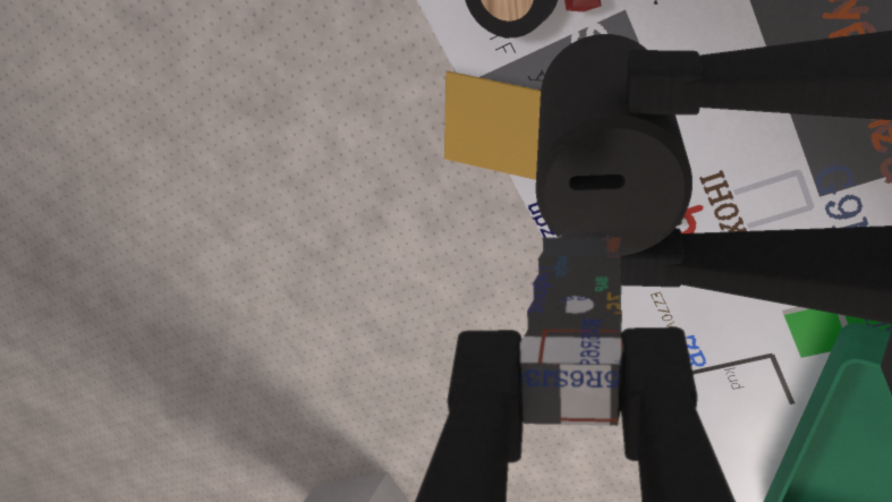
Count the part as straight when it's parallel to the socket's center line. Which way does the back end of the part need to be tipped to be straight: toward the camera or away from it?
The back end needs to be tipped away from the camera.
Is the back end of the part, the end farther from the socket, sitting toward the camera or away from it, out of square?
Toward the camera
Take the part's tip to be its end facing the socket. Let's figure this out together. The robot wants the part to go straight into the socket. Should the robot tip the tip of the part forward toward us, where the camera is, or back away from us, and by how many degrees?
Forward toward us, 9.4 degrees.
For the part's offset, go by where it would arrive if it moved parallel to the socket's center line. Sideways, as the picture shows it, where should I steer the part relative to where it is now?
Further right
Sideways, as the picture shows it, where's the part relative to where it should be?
Too far left
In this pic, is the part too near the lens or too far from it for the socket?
Too far
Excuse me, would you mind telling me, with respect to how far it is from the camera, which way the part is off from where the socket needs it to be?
Too far from the camera
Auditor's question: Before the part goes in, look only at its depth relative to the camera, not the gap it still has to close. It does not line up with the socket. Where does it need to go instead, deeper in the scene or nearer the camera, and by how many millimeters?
Nearer the camera, 7.9 mm
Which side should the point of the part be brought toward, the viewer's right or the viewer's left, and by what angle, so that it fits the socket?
The viewer's left, 2.7°
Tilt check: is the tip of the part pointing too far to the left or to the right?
right
